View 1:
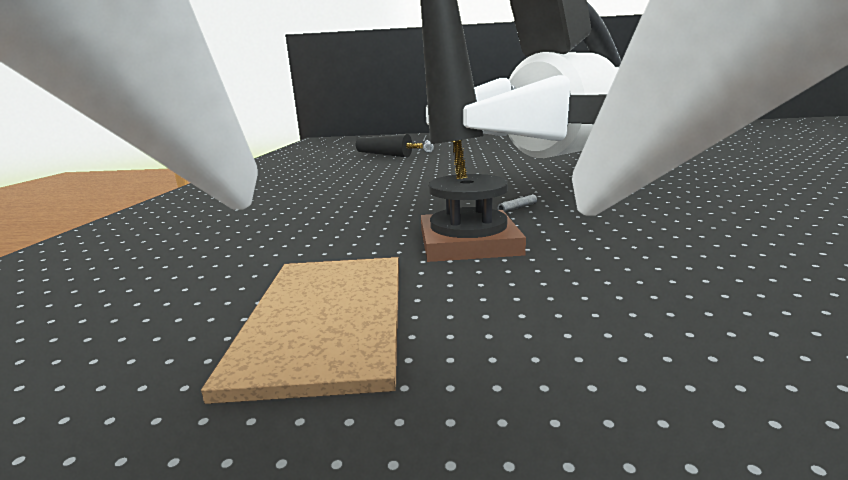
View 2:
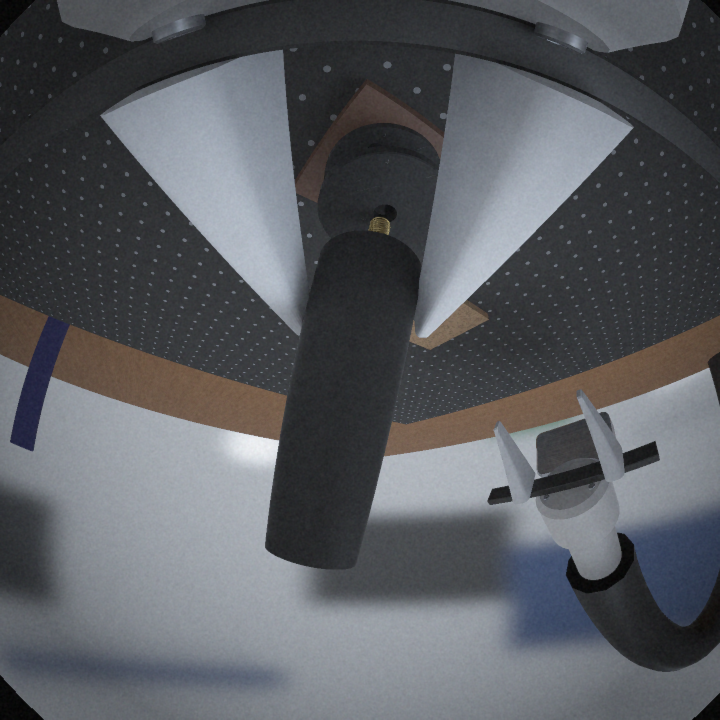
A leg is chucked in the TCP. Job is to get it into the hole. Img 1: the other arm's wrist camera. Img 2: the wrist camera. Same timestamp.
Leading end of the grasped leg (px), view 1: (461, 178)
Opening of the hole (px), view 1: (466, 181)
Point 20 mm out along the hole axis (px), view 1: (466, 141)
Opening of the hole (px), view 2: (385, 213)
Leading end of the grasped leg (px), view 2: (380, 224)
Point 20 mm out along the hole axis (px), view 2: (387, 261)
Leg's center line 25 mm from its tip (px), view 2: (365, 288)
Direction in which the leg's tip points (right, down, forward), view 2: [0.17, -0.89, 0.43]
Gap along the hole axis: 2 mm
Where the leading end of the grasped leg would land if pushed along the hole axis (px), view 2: (380, 219)
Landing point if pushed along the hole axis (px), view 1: (461, 182)

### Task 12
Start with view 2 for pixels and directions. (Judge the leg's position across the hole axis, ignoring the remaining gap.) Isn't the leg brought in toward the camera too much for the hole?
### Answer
No

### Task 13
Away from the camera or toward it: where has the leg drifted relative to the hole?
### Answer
Away from it

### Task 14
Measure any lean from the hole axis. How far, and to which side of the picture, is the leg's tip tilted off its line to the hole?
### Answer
9° to the right

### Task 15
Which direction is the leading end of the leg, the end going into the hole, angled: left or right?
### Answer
right

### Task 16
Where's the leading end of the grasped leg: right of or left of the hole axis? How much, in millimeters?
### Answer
1 mm left
